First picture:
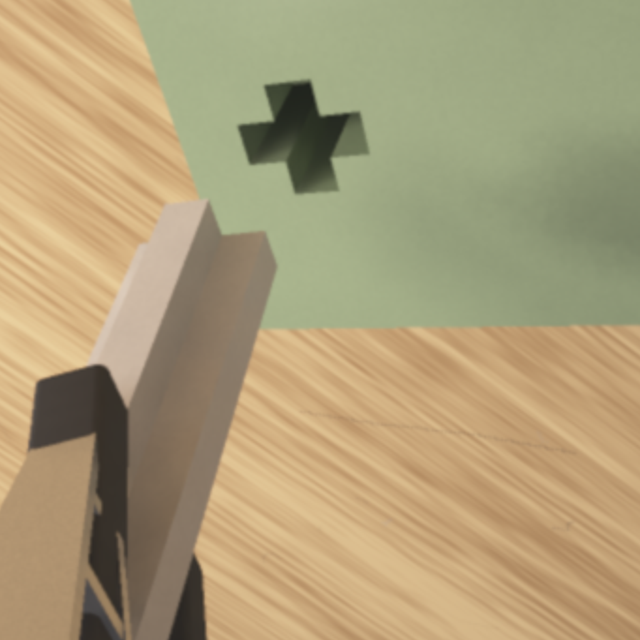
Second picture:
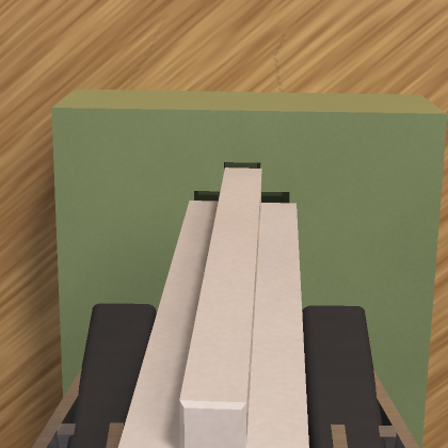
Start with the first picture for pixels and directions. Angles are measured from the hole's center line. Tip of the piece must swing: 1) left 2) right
2
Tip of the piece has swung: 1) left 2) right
1
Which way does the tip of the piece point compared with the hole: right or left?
Left
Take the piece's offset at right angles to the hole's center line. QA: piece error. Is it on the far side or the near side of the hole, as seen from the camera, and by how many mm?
Far side, 3.7 mm
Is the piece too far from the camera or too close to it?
Too far from the camera, by 3.7 mm.
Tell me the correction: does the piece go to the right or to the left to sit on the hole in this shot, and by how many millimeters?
To the right, 4.7 millimeters
